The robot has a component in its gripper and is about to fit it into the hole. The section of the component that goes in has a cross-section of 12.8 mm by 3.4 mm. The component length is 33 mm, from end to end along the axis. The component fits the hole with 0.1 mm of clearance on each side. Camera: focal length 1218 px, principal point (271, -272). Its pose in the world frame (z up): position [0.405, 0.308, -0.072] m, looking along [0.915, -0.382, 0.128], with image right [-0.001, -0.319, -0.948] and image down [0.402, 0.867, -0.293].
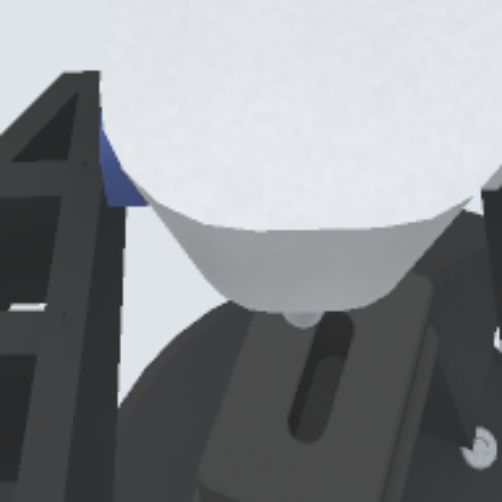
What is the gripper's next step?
Roll the component 21° clockwise, as seen from its rear end. Move the component 2 mm right and 1 mm away from the camera. Then slide it straight in.
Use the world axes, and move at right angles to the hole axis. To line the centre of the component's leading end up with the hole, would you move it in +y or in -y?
-y
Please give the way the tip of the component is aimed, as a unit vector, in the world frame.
[0.89, 0.42, -0.14]
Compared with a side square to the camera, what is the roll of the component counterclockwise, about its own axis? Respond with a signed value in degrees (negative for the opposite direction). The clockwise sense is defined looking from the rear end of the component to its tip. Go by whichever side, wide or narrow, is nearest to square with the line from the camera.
4
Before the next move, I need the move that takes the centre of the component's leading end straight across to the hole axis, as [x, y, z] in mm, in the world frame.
[0.3, -1.3, -2.2]
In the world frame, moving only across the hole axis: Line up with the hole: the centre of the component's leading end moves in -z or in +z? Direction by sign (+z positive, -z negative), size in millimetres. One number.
-2
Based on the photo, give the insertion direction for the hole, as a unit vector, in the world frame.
[0.90, 0.42, -0.14]
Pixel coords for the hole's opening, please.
(322, 372)
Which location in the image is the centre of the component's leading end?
(299, 265)
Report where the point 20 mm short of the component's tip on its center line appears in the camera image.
(303, 137)
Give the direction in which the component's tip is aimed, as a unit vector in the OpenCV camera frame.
[0.00, 0.77, 0.64]
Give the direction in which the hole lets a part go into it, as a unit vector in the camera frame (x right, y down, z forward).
[0.00, 0.77, 0.64]
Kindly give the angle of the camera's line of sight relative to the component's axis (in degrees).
27°
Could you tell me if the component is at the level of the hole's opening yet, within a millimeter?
no
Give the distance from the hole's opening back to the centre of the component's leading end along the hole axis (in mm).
23 mm
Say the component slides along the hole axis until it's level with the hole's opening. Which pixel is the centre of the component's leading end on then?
(297, 379)
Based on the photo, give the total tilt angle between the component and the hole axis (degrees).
0°
